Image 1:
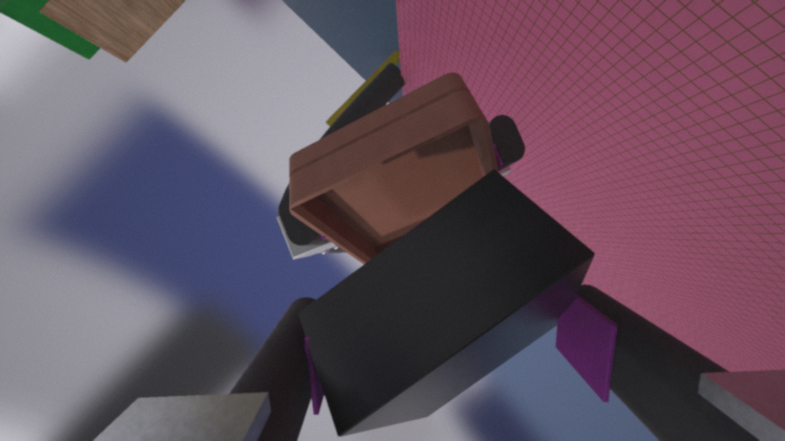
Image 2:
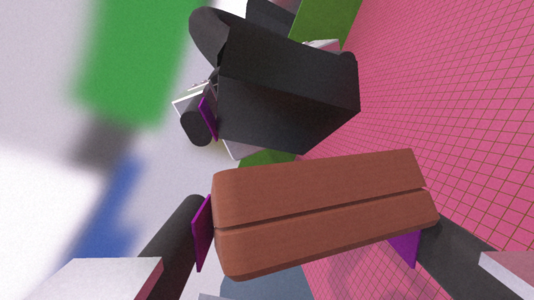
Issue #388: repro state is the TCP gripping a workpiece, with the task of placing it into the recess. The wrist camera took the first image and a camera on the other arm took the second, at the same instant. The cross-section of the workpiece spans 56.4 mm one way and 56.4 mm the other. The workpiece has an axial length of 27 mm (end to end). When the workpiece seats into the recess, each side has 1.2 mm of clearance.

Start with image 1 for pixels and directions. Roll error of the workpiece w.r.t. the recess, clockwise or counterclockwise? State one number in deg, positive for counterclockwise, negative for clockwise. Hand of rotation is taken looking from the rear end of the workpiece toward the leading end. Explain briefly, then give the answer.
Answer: Across its leading end, its midline runs from [355, 332] to [503, 224]
Matched to the recess, that would run from [356, 332] to [503, 223]
So it's rolled about 1° clockwise
Answer: -1

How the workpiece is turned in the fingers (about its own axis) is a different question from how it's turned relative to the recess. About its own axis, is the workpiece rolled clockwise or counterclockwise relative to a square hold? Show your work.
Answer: Across its leading end, its midline runs from [355, 332] to [503, 224]
Square in the fingers, that would run from [342, 321] to [500, 243]
So it's rolled about 23° counterclockwise
Answer: counterclockwise

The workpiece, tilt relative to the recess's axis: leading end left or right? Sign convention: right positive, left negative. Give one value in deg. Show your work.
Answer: Leading end at [428, 278]
20 mm back along its center line: [468, 336]
If it were straight, that would be at [448, 346]
The difference has a component of 22.2 px right
At about 3.74 px/mm, that's 22.2 / 3.74 = 5.9 mm
Its rear end leans asin(5.9 / 20) = 17° that way, so its leading end points left
Answer: -17

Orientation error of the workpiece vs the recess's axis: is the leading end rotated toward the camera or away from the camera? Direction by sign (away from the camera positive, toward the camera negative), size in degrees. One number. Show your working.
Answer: If it were straight, the workpiece would be seen about 69° from end-on
It's seen about 66° from end-on
Its rear end leans 69 - 66 = 3° toward the camera, so its leading end points away from the camera
Answer: 3

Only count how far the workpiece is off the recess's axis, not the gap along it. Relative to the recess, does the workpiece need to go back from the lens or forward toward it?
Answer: Back from the lens, 6.8 mm.

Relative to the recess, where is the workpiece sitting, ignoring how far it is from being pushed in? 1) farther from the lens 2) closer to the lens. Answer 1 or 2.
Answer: 2

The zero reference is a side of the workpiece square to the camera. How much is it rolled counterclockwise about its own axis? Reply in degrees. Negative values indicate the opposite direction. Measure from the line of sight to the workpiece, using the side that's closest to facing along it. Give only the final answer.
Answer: 3
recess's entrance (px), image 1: [414, 216]
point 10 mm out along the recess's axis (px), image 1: [420, 238]
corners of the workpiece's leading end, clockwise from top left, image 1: [297, 312], [493, 168], [509, 257], [389, 343]
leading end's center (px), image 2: [273, 127]
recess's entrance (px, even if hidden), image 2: [290, 179]
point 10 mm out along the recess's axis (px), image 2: [285, 157]
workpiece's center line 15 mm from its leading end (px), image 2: [276, 102]
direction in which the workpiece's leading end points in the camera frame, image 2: [-0.11, 0.92, -0.37]
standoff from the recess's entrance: 27.7 mm
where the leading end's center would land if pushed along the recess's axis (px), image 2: [285, 182]
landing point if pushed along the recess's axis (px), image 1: [407, 207]

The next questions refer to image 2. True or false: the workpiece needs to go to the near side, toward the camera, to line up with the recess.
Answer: True

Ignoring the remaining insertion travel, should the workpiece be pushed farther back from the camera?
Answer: No.

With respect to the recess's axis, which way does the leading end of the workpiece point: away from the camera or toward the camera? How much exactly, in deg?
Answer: 7° toward
